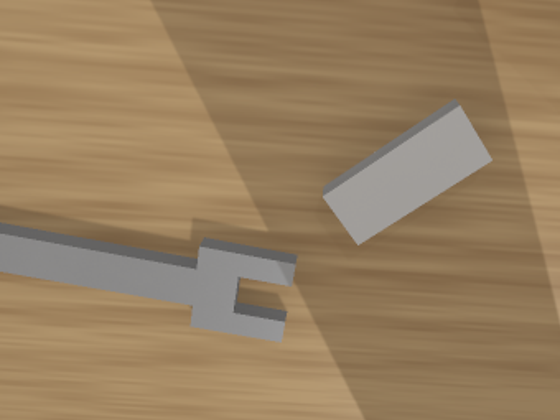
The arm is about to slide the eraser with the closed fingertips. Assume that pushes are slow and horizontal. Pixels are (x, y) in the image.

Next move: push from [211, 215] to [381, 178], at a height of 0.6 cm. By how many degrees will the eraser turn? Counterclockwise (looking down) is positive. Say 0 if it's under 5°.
0
